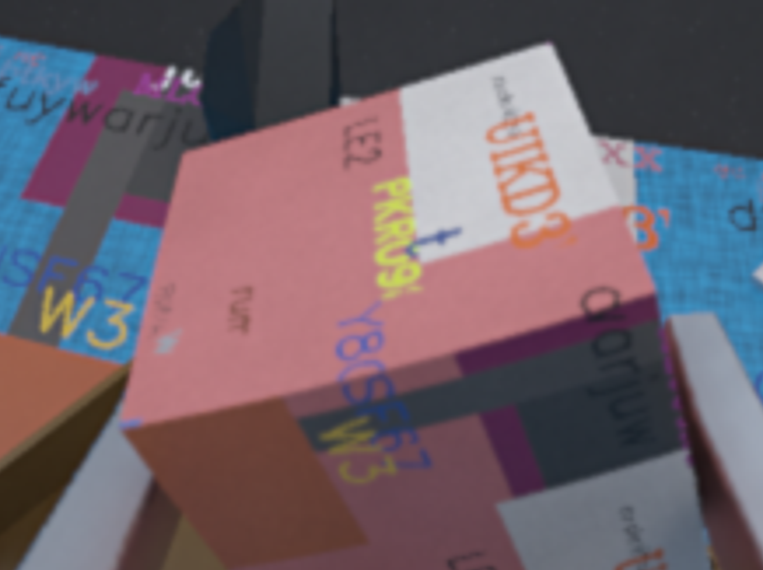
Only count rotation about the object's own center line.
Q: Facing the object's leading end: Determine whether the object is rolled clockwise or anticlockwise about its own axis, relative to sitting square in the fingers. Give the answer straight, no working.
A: clockwise
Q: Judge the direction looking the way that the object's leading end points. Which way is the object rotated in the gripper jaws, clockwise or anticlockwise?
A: anticlockwise
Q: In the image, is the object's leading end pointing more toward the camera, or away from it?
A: away
